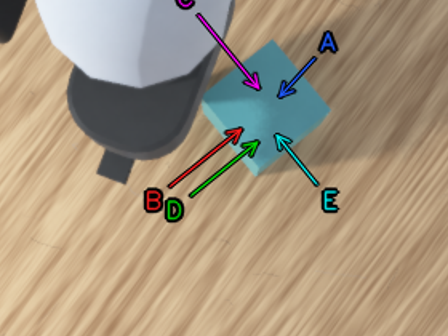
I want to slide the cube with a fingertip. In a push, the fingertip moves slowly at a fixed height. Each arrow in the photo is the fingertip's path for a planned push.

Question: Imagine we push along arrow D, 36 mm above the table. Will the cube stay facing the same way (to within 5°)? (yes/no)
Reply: no
